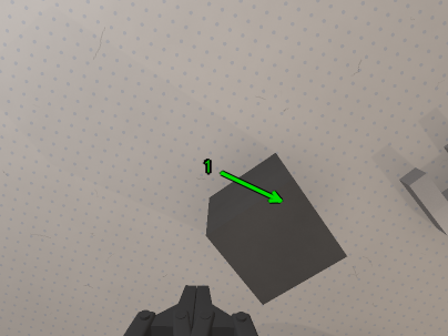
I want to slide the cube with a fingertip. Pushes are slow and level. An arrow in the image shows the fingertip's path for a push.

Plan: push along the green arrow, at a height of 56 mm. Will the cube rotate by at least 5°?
Yes.
